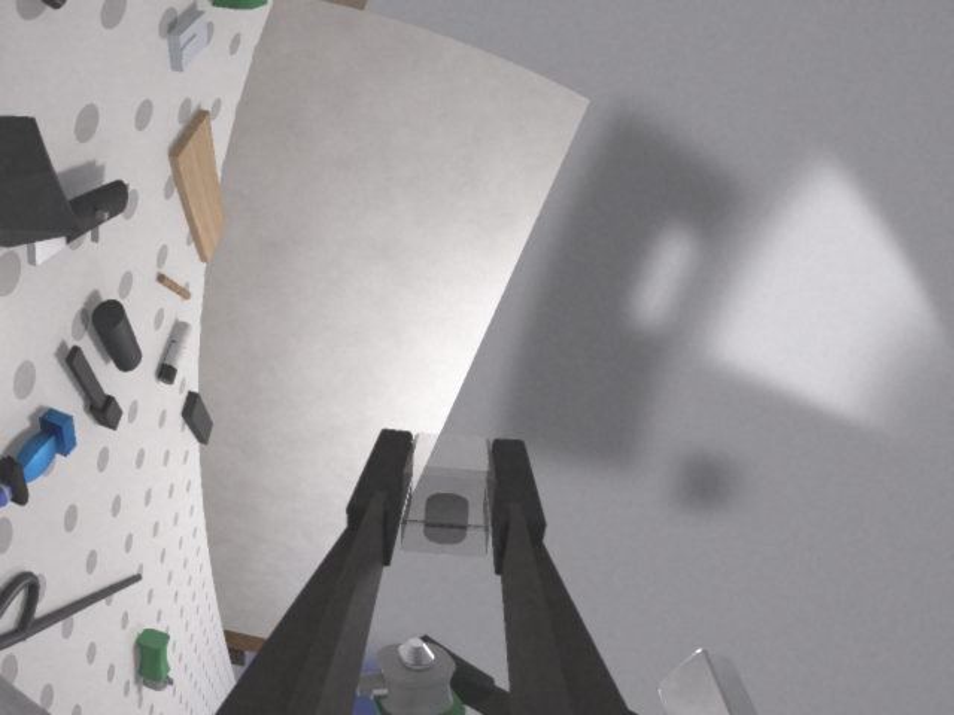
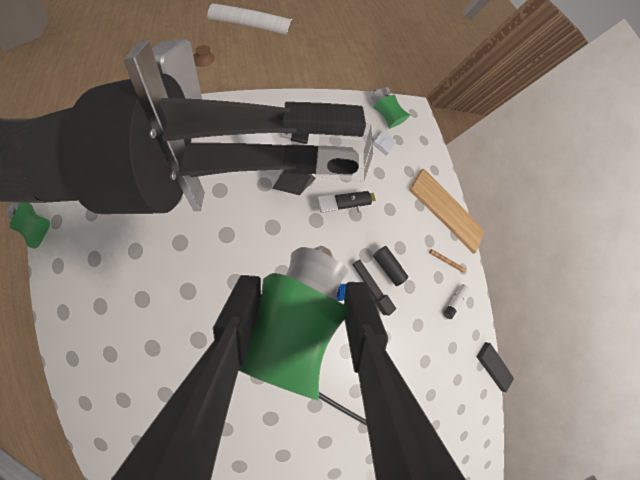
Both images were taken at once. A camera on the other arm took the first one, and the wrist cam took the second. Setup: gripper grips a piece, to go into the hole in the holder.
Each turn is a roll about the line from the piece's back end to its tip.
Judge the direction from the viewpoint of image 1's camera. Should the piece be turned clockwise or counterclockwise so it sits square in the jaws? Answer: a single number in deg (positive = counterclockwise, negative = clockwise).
-23
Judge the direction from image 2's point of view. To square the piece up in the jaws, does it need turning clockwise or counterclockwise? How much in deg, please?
counterclockwise, 23 degrees
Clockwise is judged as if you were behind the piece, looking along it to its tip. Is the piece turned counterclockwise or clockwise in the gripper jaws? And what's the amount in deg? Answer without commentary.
clockwise, 23 degrees
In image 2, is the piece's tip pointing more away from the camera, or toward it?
away
